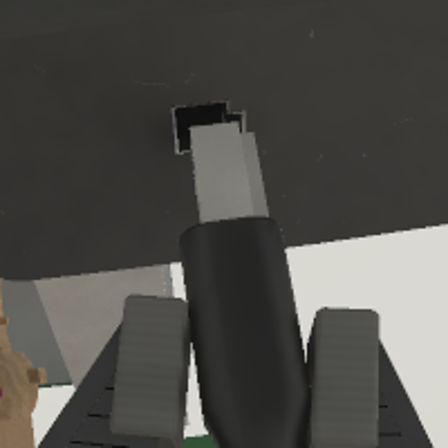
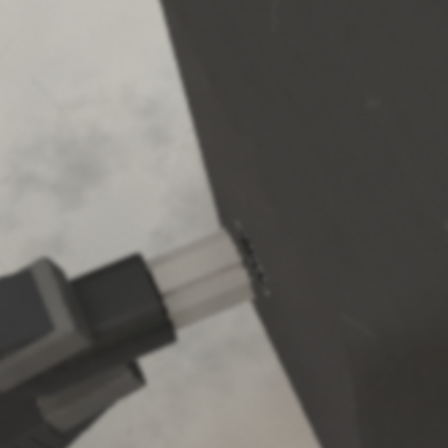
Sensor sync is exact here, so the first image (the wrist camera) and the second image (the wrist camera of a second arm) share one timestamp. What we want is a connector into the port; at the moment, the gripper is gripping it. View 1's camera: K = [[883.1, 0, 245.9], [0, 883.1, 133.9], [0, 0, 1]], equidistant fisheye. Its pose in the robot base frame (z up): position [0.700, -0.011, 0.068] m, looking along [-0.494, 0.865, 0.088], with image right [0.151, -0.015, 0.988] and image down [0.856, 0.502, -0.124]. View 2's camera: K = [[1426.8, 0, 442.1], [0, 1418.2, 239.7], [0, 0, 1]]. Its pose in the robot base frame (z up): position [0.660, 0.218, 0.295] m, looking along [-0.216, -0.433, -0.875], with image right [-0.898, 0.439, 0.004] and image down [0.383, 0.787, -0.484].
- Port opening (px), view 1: (201, 127)
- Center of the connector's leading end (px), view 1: (214, 144)
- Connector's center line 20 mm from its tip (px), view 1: (235, 276)
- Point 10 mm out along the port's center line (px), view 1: (211, 190)
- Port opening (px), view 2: (251, 257)
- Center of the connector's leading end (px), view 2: (240, 262)
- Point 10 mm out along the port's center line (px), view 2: (199, 279)
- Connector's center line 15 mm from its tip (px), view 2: (160, 296)
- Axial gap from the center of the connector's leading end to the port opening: 2.4 mm
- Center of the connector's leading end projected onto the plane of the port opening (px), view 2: (253, 257)
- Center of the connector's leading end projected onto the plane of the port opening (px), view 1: (212, 129)

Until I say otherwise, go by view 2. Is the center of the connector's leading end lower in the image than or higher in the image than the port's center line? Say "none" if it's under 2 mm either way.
none

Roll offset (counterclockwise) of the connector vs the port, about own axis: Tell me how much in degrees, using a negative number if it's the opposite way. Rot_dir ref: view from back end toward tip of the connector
0.0

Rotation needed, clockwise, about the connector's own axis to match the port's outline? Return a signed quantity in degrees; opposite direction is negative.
0.0

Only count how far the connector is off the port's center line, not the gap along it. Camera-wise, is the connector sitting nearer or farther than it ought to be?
nearer

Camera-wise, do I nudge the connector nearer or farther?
farther

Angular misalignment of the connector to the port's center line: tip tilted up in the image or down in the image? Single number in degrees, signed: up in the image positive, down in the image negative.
0.0
